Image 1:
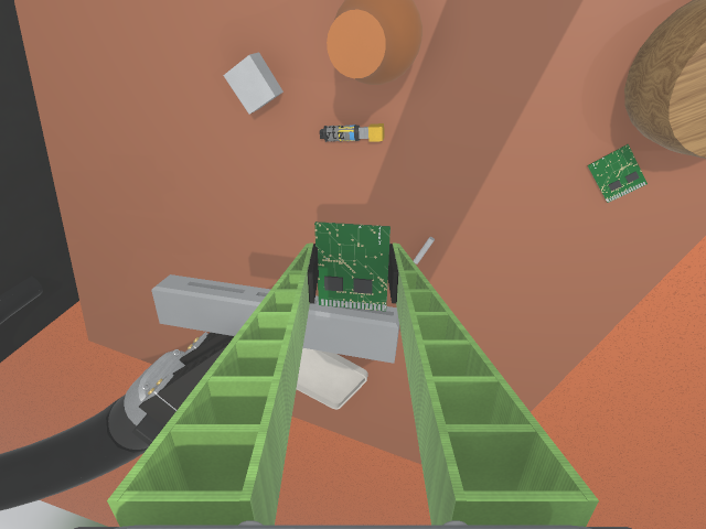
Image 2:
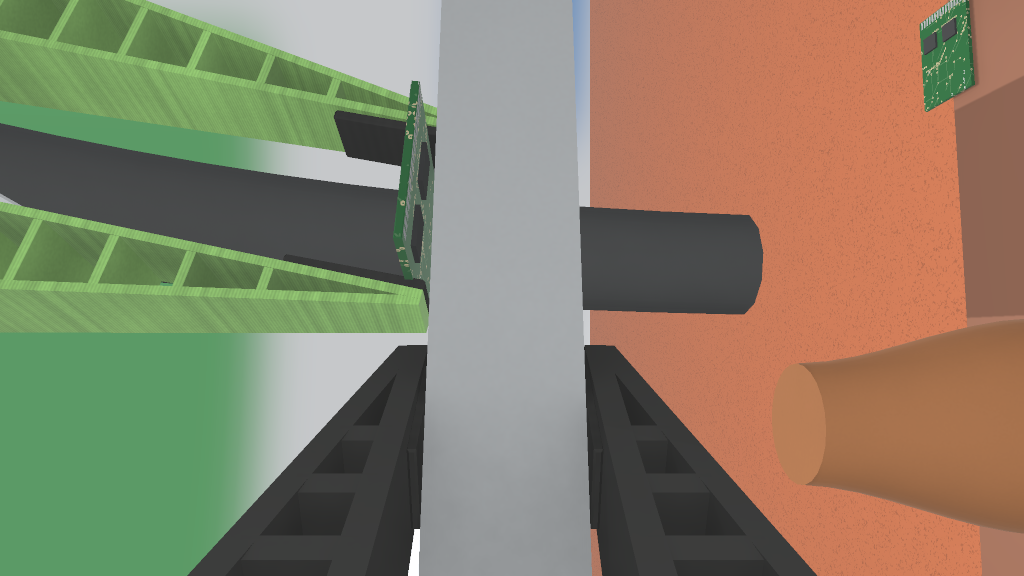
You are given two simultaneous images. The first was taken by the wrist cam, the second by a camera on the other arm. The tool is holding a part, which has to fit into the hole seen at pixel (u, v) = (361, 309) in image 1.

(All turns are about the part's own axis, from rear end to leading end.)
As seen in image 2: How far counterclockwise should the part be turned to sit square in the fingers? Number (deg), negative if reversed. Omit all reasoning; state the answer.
-9
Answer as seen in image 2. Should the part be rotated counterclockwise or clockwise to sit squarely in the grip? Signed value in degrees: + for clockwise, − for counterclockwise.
9
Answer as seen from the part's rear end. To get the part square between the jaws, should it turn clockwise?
no
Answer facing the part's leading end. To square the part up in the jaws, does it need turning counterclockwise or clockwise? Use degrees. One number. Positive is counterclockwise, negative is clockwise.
-9
